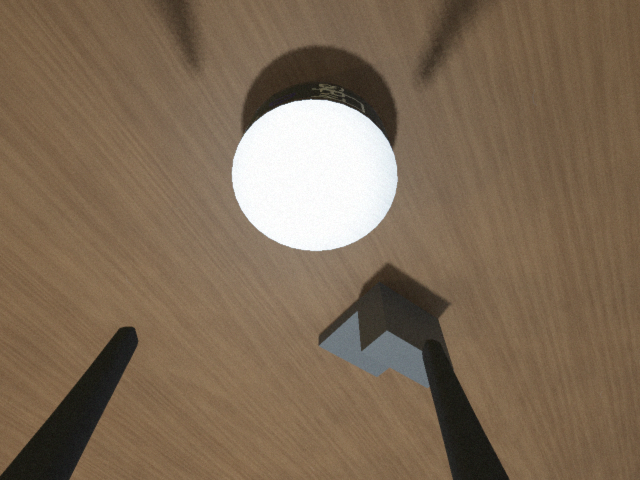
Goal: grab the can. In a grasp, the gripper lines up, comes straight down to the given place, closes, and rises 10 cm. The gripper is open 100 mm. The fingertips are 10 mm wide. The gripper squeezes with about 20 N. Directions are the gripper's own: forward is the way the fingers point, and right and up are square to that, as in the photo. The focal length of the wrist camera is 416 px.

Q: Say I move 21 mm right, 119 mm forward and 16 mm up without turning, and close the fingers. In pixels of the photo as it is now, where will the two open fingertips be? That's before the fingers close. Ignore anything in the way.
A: (248, 159) and (424, 167)

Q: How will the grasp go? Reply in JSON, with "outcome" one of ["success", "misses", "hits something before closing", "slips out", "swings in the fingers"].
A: {"outcome": "hits something before closing"}
